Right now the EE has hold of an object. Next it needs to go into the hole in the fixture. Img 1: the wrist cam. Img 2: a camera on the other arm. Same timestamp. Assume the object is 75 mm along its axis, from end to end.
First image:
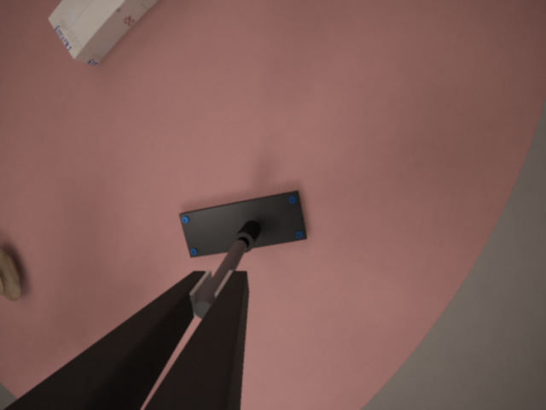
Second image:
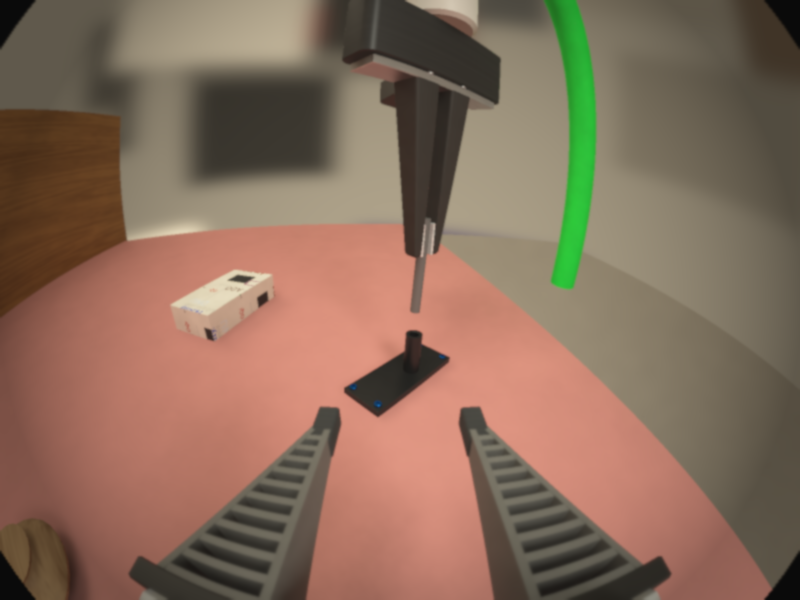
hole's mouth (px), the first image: [243, 243]
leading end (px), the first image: [239, 246]
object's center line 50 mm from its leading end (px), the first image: [219, 282]
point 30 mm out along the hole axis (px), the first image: [233, 258]
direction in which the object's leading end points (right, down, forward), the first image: [0.08, -0.20, 0.98]
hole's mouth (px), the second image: [414, 334]
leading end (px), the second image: [414, 311]
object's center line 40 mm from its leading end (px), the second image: [420, 264]
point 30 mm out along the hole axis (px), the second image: [417, 301]
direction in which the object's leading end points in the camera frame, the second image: [-0.08, 0.91, 0.41]
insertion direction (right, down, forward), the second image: [-0.06, 0.91, 0.42]
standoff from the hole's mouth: 19.1 mm
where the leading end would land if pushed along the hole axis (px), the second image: [413, 331]
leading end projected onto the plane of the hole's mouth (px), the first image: [245, 237]
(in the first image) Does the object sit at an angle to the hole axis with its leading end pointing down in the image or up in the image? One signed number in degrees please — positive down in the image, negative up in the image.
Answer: -1
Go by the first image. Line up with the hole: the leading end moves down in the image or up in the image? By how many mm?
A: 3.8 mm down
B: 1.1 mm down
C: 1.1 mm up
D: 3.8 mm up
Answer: A
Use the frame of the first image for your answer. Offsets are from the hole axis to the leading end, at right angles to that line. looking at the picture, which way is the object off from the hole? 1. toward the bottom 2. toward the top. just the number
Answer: 2
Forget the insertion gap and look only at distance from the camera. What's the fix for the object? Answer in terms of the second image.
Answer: Move it toward the camera.
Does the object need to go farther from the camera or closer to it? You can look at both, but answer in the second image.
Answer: Closer to the camera, by 4.1 mm.
